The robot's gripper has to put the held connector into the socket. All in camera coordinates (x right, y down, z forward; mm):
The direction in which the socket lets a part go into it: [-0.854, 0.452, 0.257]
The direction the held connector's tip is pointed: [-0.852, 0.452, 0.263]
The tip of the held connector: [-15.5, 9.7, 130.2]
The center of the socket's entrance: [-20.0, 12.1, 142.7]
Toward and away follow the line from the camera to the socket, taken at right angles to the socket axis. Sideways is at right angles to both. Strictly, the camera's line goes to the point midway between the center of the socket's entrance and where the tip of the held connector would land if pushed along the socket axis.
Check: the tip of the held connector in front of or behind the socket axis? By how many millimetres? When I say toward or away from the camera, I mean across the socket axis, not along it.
in front, 10.8 mm
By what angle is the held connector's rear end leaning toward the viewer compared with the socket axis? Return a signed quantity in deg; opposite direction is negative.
0
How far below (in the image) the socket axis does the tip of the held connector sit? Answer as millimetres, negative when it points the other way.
0.2
